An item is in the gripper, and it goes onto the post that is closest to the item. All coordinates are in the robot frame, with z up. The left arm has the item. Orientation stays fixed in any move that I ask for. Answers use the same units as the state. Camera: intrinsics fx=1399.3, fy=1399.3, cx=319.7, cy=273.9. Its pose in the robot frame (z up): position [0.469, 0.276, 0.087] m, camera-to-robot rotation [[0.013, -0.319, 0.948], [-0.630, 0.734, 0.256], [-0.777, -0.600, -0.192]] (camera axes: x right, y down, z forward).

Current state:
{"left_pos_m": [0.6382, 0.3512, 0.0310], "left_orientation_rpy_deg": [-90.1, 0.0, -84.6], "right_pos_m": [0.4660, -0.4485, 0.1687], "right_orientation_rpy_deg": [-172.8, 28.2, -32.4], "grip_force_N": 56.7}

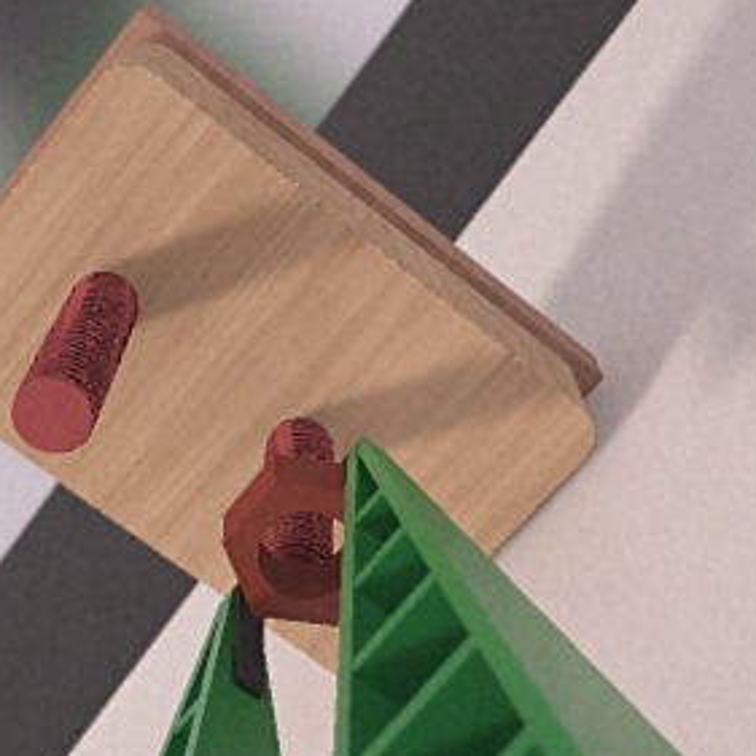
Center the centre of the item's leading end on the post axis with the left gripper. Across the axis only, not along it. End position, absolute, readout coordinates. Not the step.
[0.6382, 0.3607, 0.0256]
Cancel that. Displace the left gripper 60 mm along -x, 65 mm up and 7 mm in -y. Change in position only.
[-0.0600, -0.0070, 0.0650]
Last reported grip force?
56.7 N
